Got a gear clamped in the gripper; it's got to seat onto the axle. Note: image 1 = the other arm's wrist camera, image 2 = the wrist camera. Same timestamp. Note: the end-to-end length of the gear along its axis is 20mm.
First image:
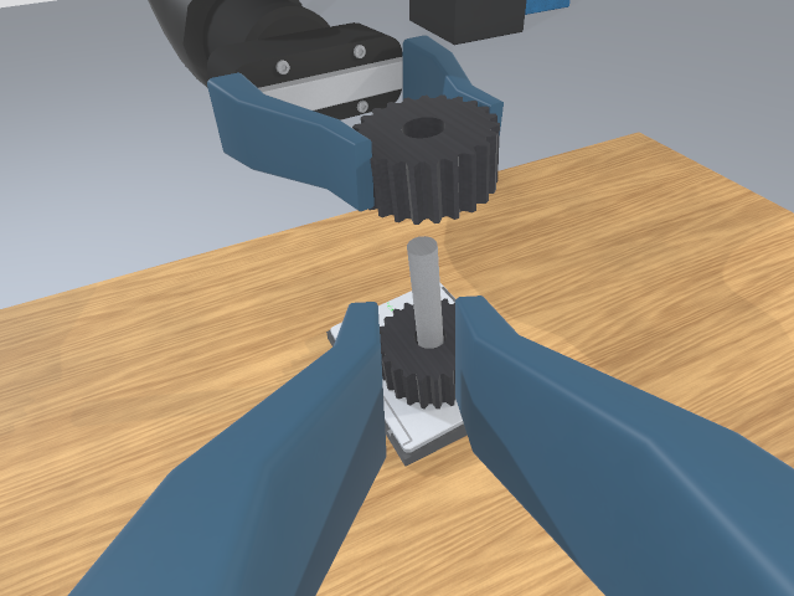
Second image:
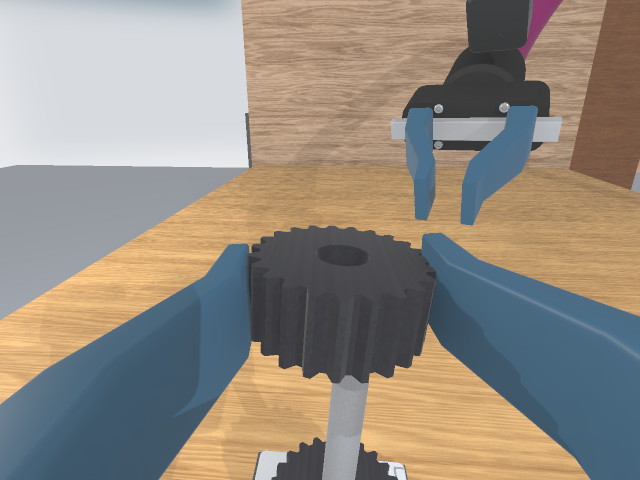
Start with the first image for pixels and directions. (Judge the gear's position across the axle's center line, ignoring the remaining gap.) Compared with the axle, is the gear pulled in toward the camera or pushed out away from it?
Pushed out

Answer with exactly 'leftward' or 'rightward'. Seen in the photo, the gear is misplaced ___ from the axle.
rightward

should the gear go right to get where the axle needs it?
no

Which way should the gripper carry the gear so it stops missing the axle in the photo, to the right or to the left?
It should carry it to the left.
